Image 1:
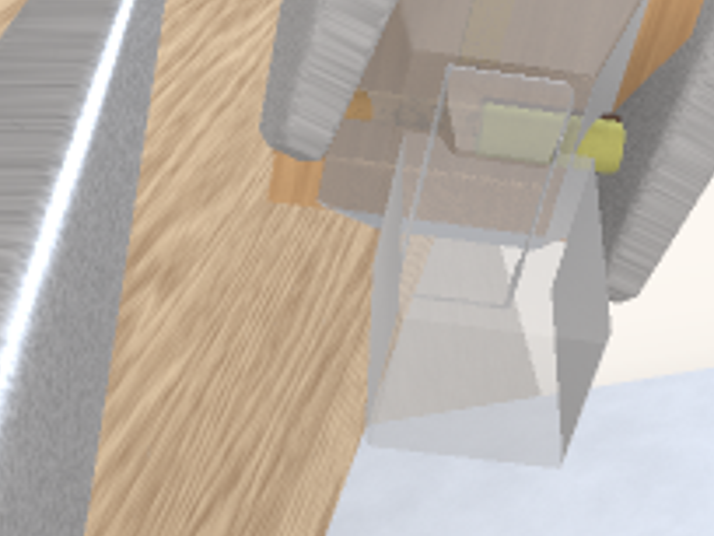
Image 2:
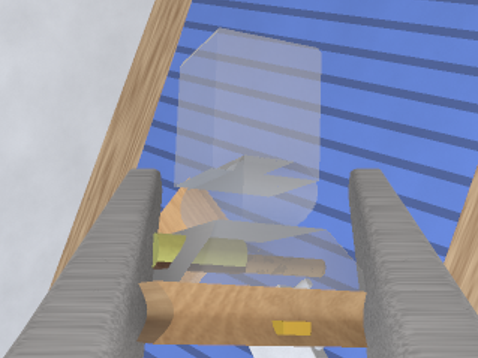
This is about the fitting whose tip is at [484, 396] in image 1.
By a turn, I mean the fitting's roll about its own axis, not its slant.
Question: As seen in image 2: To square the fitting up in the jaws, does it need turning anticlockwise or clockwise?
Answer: Anticlockwise
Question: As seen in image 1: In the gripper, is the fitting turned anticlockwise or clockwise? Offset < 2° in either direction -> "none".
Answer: Anticlockwise
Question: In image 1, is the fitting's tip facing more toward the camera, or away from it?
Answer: Toward
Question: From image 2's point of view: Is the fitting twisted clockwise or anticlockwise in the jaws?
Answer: Clockwise
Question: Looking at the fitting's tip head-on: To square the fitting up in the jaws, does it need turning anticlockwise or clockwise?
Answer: Clockwise
